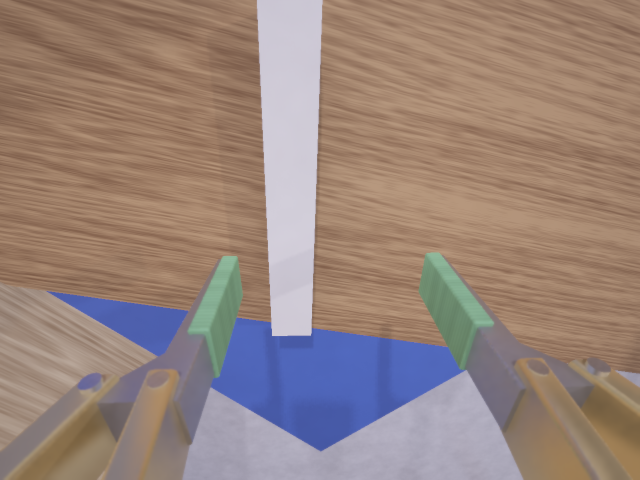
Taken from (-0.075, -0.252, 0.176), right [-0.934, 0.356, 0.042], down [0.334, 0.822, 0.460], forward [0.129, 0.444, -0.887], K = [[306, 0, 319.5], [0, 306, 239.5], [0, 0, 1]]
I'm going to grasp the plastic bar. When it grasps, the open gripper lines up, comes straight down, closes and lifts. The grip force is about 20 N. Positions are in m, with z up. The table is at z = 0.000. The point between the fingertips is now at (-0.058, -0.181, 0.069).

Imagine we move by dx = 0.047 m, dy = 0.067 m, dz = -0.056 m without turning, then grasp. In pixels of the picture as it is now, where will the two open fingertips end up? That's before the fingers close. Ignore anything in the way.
(240, 326) and (349, 323)

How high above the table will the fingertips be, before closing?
0.013 m

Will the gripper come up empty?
No.

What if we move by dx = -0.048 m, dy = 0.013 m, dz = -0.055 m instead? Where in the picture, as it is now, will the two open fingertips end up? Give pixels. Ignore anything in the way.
(344, 212) and (475, 210)

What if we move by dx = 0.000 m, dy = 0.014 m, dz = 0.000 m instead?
(256, 301) and (428, 297)

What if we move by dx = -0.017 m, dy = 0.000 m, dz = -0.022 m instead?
(282, 238) and (440, 235)

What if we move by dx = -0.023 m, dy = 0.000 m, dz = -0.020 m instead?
(293, 236) and (453, 233)

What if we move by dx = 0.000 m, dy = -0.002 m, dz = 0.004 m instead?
(236, 277) and (423, 273)

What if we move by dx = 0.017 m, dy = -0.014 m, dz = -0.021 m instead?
(201, 240) and (365, 237)

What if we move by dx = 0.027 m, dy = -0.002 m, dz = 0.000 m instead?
(181, 293) and (359, 290)

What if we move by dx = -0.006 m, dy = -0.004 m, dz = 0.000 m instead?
(248, 264) and (432, 261)
